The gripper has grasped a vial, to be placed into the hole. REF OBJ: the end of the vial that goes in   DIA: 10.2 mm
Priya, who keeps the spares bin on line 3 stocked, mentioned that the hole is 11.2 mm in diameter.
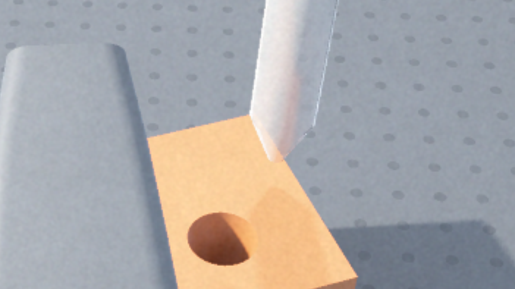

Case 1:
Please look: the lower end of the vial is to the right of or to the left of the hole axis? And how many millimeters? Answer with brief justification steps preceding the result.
Tip at [275, 157], hole at [222, 238]
Gap along the axis ≈ 4.9 mm
Pushed straight in, it lands at [272, 178]
Its miss has a component of 42.2 px right
Scale that way ≈ 6.29 px/mm
Offset = 42.2 / 6.29 = 6.7 mm
So: right, 6.7 mm
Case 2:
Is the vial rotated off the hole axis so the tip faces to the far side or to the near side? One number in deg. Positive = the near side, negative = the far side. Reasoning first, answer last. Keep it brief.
If it were straight, the vial would be seen about 46° from end-on
It's seen about 46° from end-on
Its top leans 46 - 46 = 0°
So: 0
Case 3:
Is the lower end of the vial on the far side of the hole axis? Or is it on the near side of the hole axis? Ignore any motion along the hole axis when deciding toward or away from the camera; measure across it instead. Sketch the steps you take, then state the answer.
Tip at [275, 157], hole at [222, 238]
Gap along the axis ≈ 4.9 mm
Pushed straight in, it lands at [272, 178]
Its miss has a component of 66.6 px to the far side
Scale that way ≈ 4.53 px/mm
Offset = 66.6 / 4.53 = 14.7 mm
So: far side
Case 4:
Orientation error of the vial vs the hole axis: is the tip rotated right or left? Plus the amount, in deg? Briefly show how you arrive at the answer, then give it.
Tip at [275, 157]
30 mm back along its center line: [300, 11]
If it were straight, that would be at [296, 11]
The difference has a component of 3.7 px right
At about 6.95 px/mm, that's 3.7 / 6.95 = 0.5 mm
Its top leans asin(0.5 / 30) = 1° that way, so its tip points left
So: left, 1 degree
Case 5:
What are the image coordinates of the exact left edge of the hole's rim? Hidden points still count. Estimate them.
[187, 233]
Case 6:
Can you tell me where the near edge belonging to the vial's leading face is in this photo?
[275, 162]
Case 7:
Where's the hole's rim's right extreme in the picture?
[258, 243]
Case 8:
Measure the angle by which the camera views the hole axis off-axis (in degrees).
42 degrees
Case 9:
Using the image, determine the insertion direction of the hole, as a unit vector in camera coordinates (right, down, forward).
[0.01, 0.74, 0.68]
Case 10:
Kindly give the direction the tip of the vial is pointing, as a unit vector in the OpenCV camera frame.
[-0.01, 0.74, 0.68]
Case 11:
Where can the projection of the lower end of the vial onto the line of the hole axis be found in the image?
[225, 217]
